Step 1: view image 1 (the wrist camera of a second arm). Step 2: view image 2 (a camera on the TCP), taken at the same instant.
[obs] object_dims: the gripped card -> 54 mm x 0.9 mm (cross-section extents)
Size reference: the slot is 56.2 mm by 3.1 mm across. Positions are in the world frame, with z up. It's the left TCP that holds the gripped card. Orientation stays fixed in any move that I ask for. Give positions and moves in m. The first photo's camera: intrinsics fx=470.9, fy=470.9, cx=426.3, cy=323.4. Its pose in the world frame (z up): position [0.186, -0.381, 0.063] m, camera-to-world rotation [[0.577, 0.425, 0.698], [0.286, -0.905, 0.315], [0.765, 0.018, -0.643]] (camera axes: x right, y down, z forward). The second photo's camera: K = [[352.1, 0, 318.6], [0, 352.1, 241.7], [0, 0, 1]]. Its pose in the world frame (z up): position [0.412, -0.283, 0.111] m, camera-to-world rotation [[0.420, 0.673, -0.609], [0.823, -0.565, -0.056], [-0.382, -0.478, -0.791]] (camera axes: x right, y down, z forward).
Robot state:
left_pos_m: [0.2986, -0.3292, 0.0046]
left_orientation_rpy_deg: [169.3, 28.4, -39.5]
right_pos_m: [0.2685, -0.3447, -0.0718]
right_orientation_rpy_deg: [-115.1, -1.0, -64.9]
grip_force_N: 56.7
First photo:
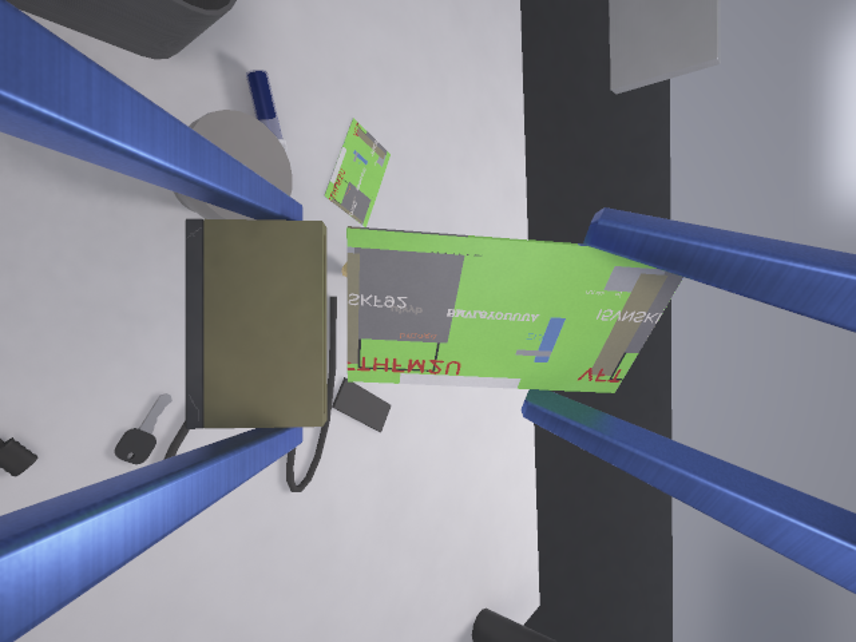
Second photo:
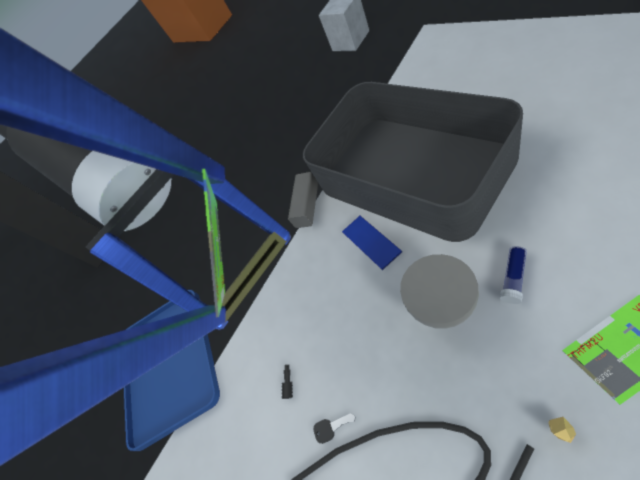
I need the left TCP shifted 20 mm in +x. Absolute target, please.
[0.3186, -0.3292, 0.0046]
